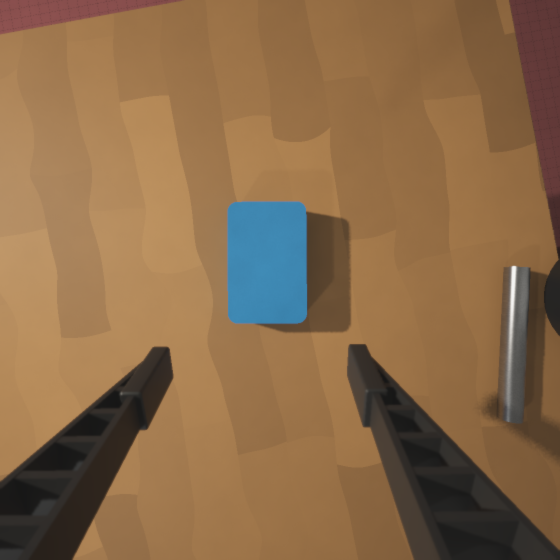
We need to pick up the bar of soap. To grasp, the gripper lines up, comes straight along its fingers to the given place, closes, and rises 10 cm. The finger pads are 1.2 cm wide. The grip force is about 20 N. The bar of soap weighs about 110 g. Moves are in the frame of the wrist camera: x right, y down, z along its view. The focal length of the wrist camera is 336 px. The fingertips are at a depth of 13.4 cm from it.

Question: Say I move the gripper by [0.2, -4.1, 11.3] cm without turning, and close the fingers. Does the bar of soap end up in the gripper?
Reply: Yes.
